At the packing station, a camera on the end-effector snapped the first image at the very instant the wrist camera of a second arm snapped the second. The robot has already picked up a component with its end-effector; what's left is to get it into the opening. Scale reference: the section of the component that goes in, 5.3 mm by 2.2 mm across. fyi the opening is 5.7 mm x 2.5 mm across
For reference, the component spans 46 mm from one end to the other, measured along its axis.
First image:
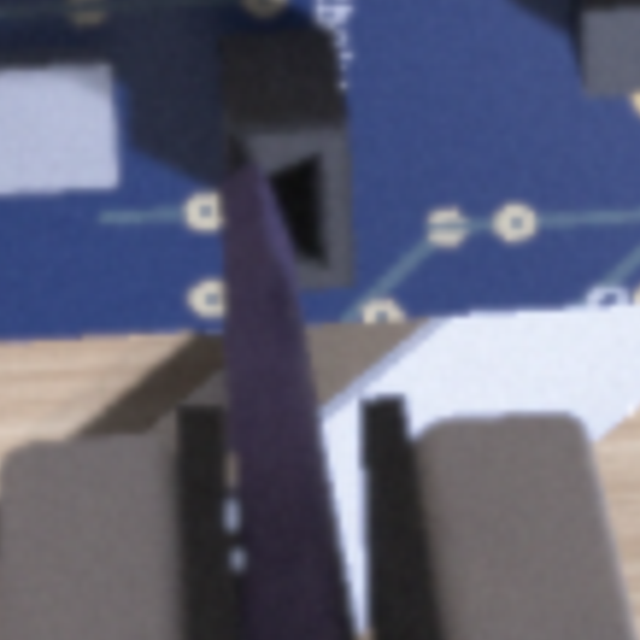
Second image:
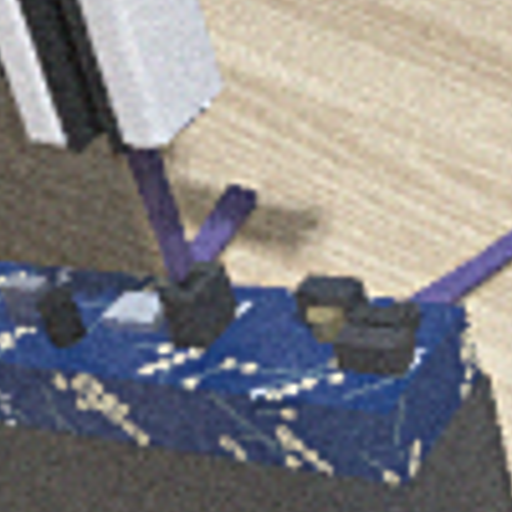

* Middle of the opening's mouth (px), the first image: (292,212)
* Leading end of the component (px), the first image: (251,209)
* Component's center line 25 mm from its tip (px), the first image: (294,566)
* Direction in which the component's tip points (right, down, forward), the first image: [-0.04, -0.43, 0.90]
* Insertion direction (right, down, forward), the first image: [-0.02, -0.42, 0.91]
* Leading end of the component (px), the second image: (180,271)
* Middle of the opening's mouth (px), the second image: (190,277)
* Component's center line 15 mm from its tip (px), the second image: (150,176)
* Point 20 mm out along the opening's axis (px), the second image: (149,149)
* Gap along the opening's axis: 0.5 mm
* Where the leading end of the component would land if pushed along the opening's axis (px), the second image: (181,274)
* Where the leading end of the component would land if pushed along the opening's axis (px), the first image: (250,203)

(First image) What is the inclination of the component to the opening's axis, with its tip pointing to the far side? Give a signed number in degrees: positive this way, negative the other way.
-1

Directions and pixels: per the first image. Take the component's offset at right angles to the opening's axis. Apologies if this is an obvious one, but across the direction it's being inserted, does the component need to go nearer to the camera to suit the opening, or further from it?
further

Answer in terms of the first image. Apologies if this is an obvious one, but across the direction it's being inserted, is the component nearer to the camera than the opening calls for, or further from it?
nearer

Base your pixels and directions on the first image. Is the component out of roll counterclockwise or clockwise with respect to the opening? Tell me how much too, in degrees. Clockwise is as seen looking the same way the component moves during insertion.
Counterclockwise, 15 deg

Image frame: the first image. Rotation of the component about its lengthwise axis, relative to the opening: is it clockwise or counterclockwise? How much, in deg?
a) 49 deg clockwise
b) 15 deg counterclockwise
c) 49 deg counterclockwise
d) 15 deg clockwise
b

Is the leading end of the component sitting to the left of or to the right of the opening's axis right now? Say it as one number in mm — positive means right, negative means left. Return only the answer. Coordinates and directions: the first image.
-1.8

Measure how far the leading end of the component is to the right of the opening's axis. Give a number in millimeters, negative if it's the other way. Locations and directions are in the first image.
-1.8

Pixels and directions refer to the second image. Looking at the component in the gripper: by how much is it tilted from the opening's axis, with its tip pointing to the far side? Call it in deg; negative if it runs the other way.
1

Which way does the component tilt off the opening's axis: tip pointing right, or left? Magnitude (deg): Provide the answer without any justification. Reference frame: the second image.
0 deg

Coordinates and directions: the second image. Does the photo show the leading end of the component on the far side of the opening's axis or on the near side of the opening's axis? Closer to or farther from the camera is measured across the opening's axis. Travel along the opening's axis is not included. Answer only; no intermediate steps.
Far side

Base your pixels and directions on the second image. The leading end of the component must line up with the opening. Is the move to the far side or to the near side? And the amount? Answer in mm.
Near side, 1.6 mm
